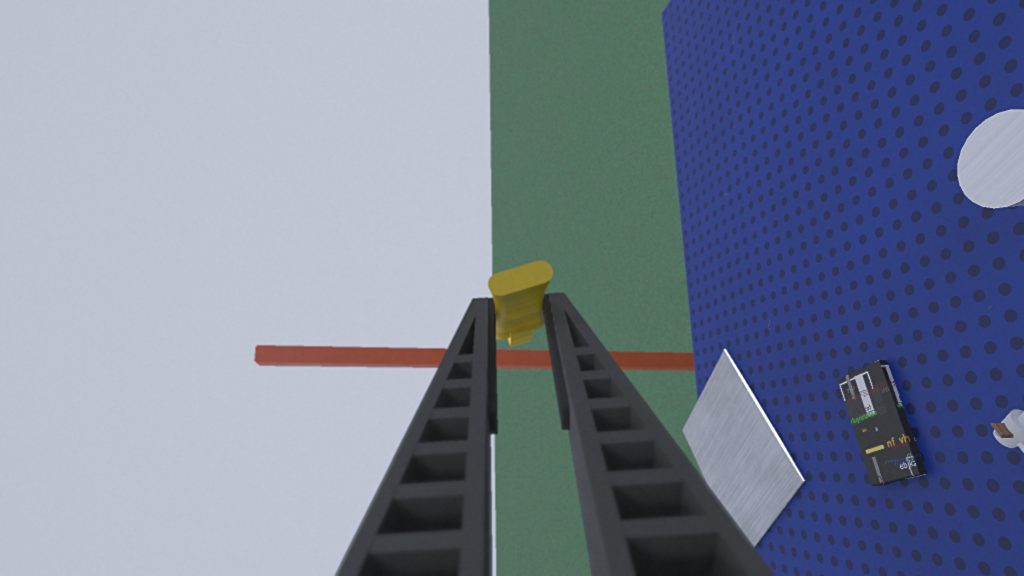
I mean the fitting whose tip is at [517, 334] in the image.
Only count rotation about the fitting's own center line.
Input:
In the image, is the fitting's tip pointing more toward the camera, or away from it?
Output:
away
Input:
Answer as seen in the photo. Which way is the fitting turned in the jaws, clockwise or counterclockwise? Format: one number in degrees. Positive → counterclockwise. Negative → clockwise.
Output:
15
